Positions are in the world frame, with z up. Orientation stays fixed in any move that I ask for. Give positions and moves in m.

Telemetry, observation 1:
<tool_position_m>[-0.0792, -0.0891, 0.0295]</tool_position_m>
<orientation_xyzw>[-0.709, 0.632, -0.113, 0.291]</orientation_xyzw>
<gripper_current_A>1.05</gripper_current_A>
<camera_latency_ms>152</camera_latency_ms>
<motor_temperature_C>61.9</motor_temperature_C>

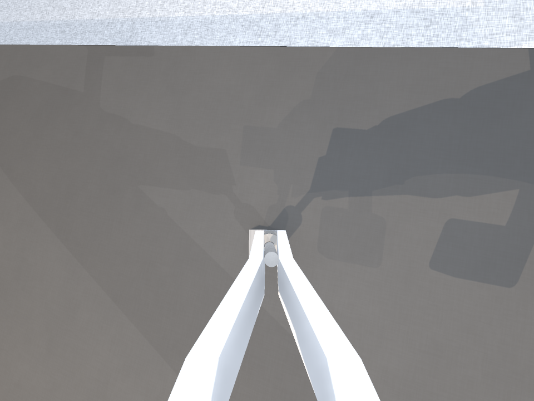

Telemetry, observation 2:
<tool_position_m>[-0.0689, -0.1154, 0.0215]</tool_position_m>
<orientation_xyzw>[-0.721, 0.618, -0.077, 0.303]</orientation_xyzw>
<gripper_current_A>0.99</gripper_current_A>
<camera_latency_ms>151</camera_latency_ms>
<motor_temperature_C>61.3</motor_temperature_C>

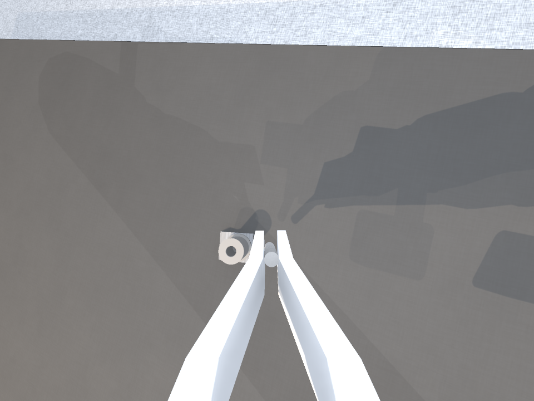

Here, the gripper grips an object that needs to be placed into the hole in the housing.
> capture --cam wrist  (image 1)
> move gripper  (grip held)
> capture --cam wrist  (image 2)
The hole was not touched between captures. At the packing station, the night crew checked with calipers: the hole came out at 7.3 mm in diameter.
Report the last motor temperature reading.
61.3 C

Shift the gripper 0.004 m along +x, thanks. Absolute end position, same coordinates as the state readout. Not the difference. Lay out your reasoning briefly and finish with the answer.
Now at [-0.0689, -0.1154, 0.0215]
Move by [0.0040, 0.0000, 0.0000]
x: -0.0689 + 0.0040 = -0.0649
y: -0.1154 + 0.0000 = -0.1154
z: 0.0215 + 0.0000 = 0.0215
=> [-0.0649, -0.1154, 0.0215]
